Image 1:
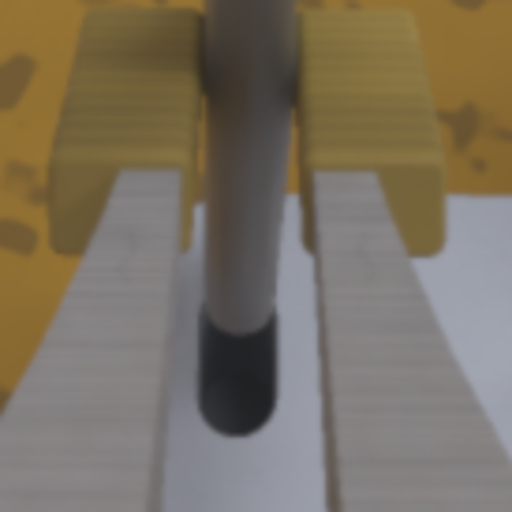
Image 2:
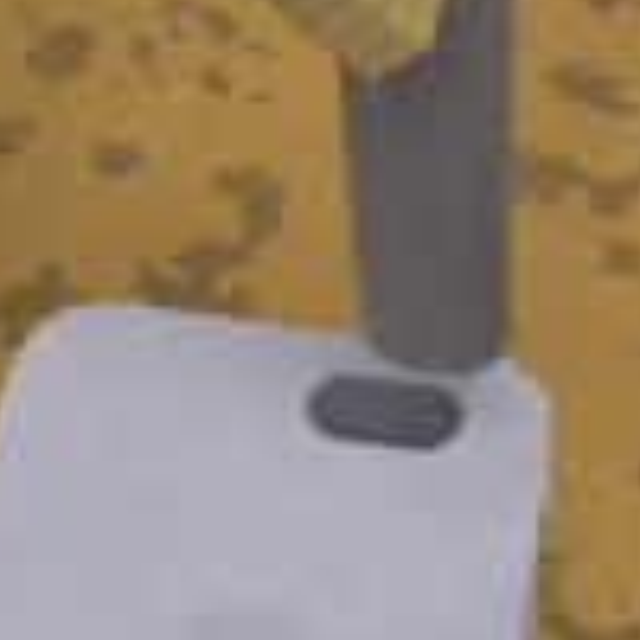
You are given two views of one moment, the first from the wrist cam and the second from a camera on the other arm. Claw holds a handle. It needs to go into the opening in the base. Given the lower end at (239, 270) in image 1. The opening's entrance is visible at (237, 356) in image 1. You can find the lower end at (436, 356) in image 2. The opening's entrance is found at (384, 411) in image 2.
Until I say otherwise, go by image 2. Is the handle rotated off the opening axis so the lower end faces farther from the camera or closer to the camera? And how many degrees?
Farther, 0.5 degrees

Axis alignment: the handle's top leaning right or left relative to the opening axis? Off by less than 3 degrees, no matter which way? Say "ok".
ok

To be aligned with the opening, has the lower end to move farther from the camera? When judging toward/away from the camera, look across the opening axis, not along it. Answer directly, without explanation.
Yes

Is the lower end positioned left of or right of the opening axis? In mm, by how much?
Right, 5 mm

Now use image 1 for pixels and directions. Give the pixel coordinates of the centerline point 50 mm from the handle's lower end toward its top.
(247, 79)

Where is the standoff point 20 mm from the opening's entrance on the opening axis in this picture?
(237, 294)

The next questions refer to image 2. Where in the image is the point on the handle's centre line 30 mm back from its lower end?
(428, 154)

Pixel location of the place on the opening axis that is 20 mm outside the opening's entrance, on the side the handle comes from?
(381, 291)

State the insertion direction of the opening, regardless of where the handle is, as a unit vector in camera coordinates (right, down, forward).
[-0.03, 0.62, 0.78]

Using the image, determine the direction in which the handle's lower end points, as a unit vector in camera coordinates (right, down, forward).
[0.00, 0.61, 0.79]

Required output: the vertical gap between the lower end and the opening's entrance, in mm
11 mm

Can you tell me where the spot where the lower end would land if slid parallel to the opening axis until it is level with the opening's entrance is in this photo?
(435, 419)

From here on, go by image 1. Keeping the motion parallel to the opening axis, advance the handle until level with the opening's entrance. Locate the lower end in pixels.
(239, 304)

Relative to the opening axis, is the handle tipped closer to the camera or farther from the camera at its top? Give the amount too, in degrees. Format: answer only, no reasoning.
Closer, 1.3 degrees
